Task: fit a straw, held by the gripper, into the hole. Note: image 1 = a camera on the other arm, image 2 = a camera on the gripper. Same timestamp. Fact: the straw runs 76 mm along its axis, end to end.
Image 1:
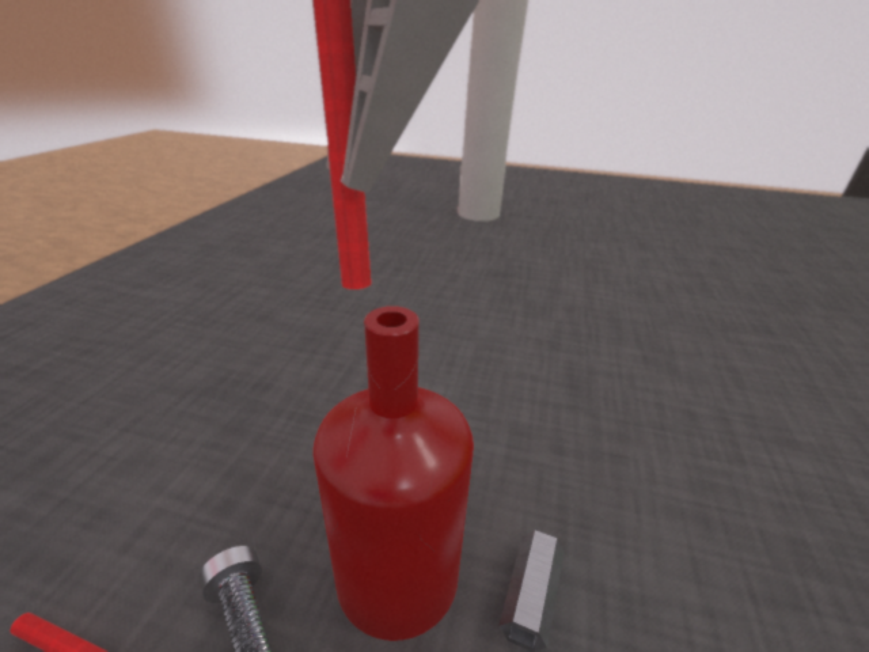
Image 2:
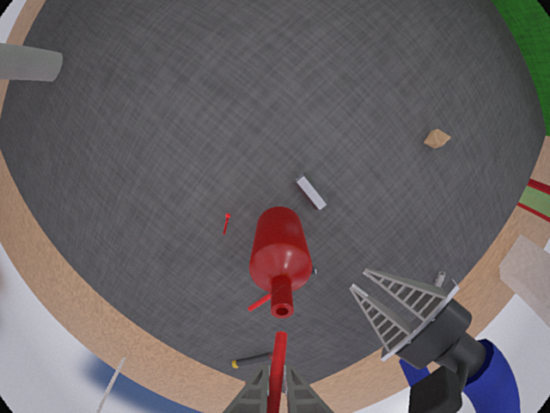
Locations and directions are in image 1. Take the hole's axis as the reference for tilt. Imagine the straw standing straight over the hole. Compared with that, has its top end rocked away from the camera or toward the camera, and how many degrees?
Away from the camera, 6 degrees.

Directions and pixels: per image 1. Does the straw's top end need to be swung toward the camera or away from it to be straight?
The top end needs to be swung toward the camera.

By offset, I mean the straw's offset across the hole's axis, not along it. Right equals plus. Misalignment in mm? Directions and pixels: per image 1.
-8.9 mm

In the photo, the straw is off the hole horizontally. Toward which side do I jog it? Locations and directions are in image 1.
The right side

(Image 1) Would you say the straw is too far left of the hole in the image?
Yes

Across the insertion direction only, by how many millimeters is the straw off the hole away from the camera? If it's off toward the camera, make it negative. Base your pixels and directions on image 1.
-2.6 mm

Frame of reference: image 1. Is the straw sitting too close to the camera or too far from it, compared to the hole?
Too close
